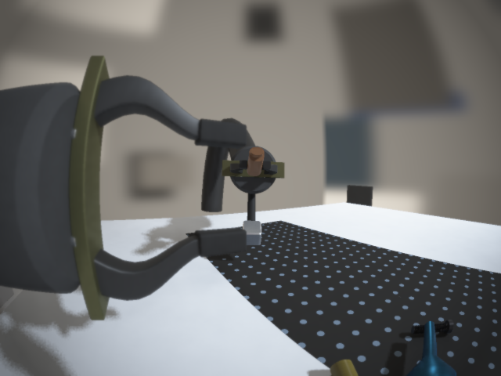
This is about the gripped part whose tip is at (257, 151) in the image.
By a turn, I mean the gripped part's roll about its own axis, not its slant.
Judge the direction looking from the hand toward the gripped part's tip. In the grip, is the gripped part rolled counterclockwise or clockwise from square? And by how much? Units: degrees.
Counterclockwise, 2°
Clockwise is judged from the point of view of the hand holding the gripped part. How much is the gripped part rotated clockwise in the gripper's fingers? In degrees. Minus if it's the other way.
-2
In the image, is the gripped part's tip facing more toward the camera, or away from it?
Toward
